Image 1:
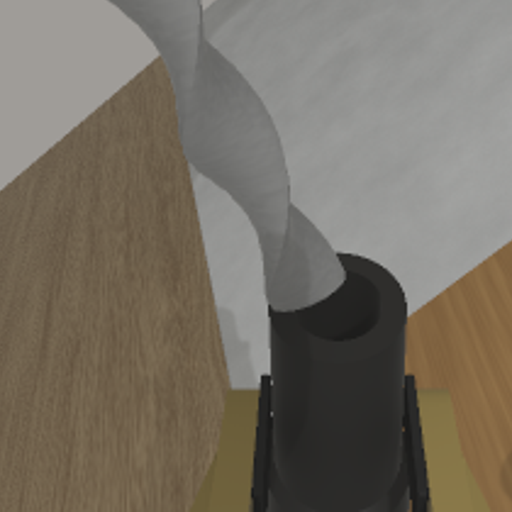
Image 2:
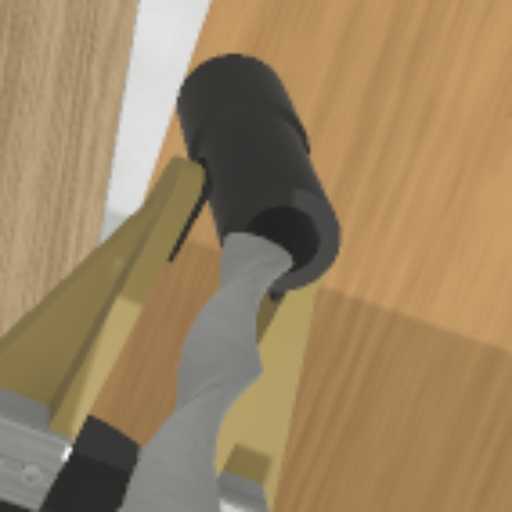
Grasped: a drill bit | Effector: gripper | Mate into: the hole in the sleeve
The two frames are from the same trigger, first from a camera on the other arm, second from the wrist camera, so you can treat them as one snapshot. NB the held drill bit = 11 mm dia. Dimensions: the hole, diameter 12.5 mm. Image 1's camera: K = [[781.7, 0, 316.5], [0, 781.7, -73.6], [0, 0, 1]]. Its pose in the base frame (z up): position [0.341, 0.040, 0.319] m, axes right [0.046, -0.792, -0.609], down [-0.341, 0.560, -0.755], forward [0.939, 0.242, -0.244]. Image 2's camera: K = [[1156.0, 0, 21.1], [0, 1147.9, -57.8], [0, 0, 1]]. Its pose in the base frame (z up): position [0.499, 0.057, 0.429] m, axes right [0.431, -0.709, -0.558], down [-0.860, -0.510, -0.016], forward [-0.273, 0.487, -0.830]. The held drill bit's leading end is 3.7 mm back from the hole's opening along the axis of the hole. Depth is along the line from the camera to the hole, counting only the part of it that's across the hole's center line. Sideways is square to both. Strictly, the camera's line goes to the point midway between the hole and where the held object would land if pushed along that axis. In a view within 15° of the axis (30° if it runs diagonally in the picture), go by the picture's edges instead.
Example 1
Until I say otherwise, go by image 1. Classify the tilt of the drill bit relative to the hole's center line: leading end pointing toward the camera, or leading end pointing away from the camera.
Away
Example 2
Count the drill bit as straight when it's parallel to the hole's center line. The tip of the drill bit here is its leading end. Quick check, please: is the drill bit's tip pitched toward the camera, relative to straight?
No
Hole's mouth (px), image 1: (337,303)
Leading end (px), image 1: (308,289)
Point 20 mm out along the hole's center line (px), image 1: (337,183)
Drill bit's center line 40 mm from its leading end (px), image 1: (193,68)
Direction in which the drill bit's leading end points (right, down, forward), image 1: [0.32, 0.83, 0.45]
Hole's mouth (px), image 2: (281,240)
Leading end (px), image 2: (259,250)
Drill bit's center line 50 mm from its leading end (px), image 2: (185,469)
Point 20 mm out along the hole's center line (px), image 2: (308,315)
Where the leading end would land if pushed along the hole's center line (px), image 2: (255,238)
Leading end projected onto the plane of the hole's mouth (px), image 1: (308,310)
